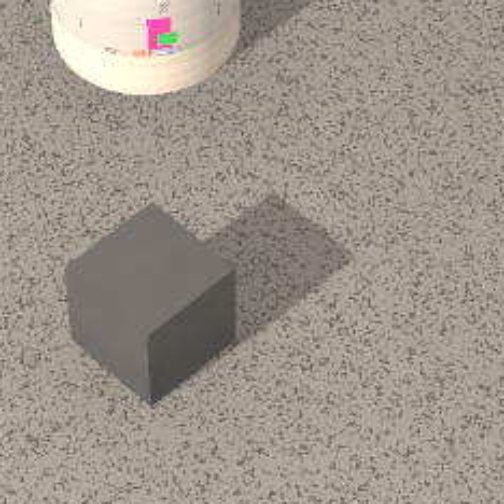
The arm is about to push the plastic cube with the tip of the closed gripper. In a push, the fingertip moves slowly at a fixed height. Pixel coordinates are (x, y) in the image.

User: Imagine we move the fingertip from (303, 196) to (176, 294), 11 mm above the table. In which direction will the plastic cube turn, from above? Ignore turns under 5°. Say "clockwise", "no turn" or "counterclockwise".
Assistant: no turn
